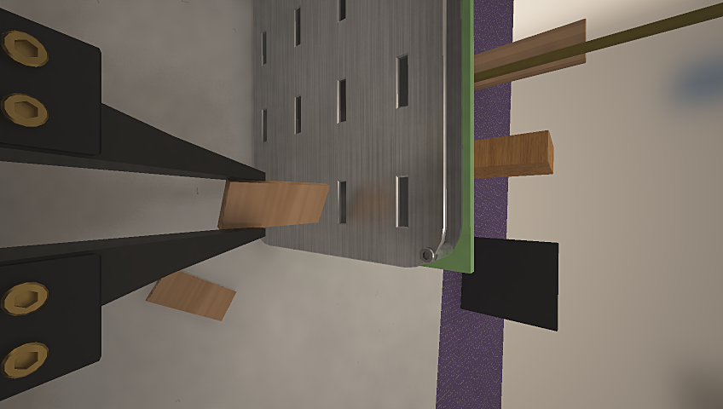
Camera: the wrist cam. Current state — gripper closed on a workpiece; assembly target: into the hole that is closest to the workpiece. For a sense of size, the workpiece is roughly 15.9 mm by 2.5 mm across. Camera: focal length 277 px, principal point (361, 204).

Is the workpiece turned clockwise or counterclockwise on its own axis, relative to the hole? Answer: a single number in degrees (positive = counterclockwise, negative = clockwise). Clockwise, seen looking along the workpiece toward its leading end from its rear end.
-26
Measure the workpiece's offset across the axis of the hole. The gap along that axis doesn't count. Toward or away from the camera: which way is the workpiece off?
Away from the camera
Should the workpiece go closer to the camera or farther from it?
Closer
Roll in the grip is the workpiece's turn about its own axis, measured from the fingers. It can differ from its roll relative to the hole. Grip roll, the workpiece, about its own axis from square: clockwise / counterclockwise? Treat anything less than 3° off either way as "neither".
clockwise
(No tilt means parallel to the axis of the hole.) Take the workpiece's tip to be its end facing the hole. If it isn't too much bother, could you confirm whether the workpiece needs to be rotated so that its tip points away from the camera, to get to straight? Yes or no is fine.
Yes
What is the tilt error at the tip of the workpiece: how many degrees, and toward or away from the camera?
2° toward the camera
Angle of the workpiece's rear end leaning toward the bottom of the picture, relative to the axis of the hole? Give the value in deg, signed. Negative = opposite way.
1
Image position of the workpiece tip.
(322, 203)
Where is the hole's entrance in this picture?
(341, 202)
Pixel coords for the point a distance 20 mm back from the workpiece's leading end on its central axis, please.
(277, 204)
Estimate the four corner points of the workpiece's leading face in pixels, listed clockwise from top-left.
(326, 183), (330, 186), (318, 222), (315, 219)
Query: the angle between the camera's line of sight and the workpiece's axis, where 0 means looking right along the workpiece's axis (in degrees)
49
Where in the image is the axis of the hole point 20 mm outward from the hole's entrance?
(303, 202)
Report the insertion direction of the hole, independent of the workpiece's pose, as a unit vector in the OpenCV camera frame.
[0.63, 0.00, 0.78]
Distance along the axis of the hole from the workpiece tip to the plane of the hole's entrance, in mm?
9 mm
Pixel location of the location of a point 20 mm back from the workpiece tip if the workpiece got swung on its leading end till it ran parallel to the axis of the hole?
(278, 203)
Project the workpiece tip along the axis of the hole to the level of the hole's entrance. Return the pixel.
(338, 203)
